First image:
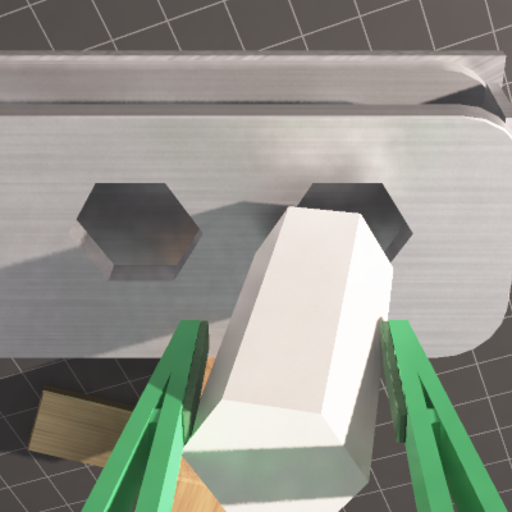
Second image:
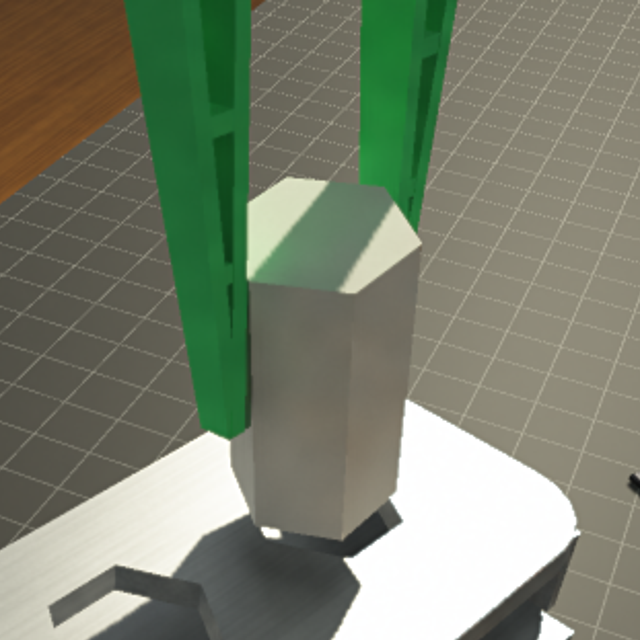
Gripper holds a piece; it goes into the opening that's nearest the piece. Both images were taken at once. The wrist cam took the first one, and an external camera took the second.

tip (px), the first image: (323, 260)
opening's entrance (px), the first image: (345, 233)
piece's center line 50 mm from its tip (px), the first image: (279, 437)
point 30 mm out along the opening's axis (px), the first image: (354, 318)
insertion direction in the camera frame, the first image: [0.00, -0.45, 0.89]
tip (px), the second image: (312, 478)
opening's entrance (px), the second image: (322, 504)
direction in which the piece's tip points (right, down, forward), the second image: [0.07, 0.67, 0.74]
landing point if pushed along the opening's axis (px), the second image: (306, 518)
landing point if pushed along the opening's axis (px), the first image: (322, 235)
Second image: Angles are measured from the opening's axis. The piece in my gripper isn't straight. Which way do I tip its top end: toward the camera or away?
Away from the camera.
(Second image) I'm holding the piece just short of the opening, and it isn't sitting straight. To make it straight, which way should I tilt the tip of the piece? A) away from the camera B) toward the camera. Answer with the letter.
B
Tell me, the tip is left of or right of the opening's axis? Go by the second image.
left
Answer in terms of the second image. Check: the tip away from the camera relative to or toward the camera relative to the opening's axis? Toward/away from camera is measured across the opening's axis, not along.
toward
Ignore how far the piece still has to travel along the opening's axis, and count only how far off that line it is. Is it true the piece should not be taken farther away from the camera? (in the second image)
No
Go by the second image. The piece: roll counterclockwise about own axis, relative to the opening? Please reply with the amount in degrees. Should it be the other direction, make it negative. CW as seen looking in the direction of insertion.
0
